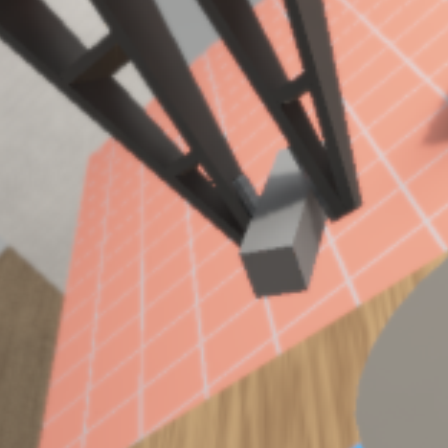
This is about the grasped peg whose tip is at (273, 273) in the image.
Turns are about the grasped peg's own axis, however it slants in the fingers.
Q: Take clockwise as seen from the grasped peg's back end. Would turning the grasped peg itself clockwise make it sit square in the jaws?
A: yes
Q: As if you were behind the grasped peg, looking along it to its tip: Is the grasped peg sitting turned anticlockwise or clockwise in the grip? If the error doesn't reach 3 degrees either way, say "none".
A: anticlockwise
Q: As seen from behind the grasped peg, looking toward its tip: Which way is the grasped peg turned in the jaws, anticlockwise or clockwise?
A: anticlockwise
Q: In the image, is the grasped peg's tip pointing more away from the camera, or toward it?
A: toward
